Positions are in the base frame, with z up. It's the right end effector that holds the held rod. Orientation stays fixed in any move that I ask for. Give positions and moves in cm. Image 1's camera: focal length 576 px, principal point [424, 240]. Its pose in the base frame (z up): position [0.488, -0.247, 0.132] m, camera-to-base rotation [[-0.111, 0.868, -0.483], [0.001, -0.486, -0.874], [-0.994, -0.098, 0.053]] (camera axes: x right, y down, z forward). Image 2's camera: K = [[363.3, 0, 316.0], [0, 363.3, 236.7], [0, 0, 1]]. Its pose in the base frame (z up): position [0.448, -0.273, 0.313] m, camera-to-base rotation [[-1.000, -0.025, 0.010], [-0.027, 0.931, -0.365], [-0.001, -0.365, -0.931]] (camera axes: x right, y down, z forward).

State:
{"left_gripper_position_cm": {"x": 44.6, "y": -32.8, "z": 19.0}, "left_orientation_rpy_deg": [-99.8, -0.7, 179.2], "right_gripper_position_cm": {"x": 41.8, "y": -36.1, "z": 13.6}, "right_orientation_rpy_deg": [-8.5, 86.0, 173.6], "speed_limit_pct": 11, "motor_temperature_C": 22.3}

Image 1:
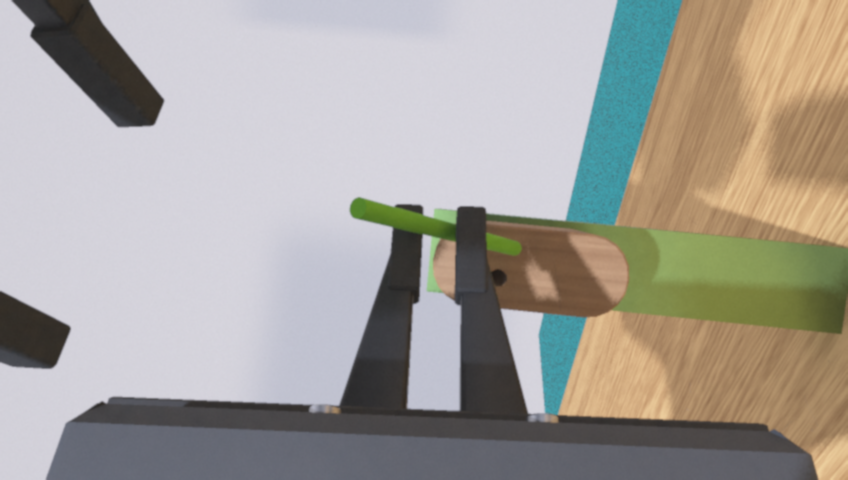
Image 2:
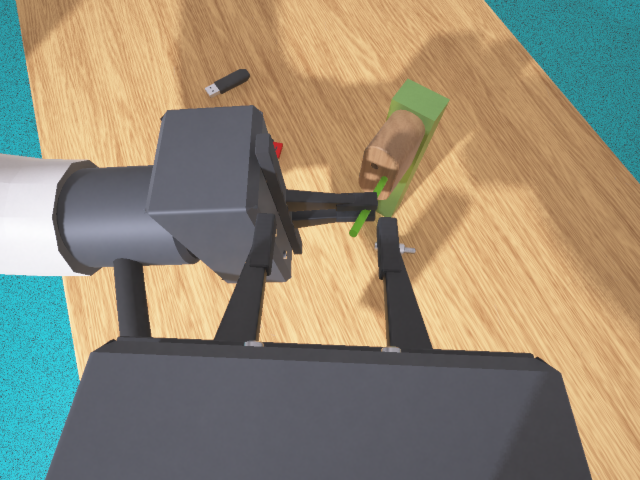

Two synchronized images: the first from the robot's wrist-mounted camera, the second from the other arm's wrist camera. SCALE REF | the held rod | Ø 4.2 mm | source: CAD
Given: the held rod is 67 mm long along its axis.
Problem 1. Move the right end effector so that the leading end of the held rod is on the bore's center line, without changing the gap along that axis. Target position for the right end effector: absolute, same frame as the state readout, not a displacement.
{"x": 42.6, "y": -36.6, "z": 14.0}

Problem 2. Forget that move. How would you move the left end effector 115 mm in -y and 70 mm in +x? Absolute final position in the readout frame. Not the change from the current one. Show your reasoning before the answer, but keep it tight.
Now at {"x": 44.6, "y": -32.8, "z": 19.0}
Move by {"x": 7.0, "y": -11.5, "z": 0.0}
x: 44.6 + 7.0 = 51.6
y: -32.8 - 11.5 = -44.3
z: 19.0 + 0.0 = 19.0
Answer: {"x": 51.6, "y": -44.3, "z": 19.0}

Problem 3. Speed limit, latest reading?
11%
